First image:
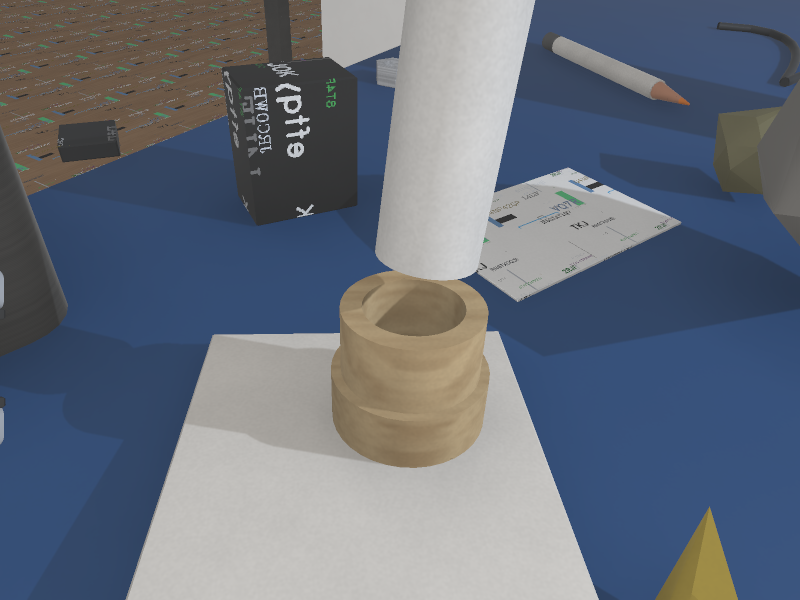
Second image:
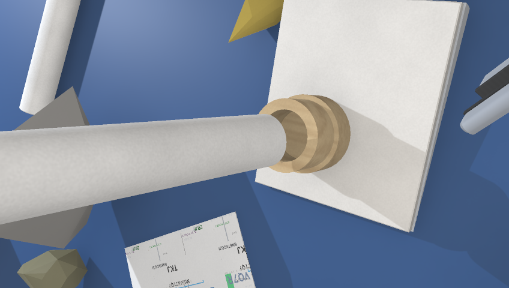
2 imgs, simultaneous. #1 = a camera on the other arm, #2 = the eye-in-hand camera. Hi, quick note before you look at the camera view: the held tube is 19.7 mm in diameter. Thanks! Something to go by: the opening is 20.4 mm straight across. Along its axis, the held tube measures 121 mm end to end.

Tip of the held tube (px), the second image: (265, 140)
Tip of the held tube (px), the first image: (426, 256)
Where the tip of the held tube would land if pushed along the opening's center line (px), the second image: (278, 139)
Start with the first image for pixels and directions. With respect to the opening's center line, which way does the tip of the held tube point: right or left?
Left
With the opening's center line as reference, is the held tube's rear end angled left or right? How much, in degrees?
Right, 5 degrees
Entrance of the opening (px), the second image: (283, 135)
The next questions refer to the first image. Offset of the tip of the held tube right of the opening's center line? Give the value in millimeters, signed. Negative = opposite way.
1.8
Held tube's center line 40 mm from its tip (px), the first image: (465, 25)
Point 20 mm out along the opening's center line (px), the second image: (255, 138)
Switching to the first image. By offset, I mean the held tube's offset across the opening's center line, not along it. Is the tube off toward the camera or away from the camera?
away from the camera
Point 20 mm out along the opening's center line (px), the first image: (419, 210)
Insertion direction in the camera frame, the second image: [0.55, -0.06, 0.83]
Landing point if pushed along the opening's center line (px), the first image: (423, 301)
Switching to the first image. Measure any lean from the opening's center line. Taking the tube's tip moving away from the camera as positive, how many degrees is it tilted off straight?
-4°
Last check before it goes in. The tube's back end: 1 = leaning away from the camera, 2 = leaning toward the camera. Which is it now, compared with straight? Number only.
1
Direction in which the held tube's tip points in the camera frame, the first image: [-0.13, 0.87, 0.47]
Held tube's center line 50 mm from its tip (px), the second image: (155, 155)
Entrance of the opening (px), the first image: (414, 305)
